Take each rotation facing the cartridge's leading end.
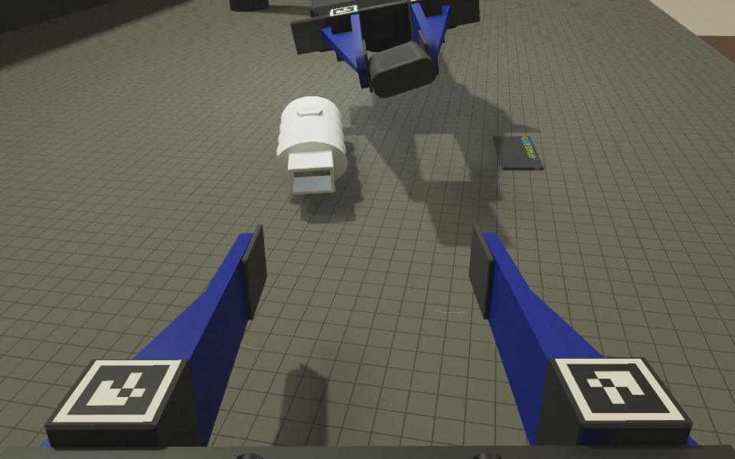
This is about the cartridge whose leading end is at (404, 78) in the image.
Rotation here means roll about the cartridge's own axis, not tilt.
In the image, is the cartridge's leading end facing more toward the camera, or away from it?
toward
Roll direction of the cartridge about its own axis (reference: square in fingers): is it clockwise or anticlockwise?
anticlockwise
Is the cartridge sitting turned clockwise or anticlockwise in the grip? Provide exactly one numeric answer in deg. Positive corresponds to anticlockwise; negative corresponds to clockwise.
8
